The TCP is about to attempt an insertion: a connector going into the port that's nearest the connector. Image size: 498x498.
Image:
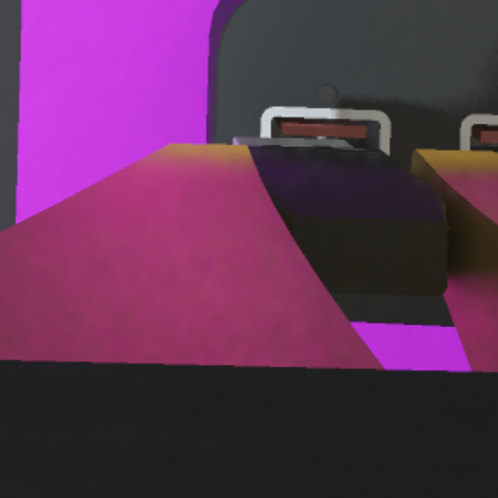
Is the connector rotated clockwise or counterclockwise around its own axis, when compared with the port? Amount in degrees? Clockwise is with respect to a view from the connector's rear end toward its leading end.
0°
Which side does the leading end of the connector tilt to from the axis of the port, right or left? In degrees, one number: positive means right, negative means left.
-3
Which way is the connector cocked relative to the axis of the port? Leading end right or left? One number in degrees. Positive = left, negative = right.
3
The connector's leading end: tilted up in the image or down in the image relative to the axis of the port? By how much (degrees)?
Down, 2°
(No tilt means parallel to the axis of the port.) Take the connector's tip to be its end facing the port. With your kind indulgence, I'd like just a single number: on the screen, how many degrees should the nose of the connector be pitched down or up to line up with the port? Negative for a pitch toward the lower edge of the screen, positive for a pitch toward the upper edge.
+2°
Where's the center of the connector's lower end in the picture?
(288, 158)
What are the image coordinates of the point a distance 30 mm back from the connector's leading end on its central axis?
(349, 231)
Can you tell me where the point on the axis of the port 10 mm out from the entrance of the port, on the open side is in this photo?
(338, 159)
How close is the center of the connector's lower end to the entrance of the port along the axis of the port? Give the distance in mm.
Hard to tell when looking along the axis: roughly 1 to 15 mm. A side view would settle it.
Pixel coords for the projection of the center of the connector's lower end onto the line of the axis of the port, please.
(335, 155)
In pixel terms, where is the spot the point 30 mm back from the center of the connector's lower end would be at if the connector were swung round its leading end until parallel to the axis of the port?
(328, 245)
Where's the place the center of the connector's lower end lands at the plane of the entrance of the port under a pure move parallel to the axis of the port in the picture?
(281, 142)
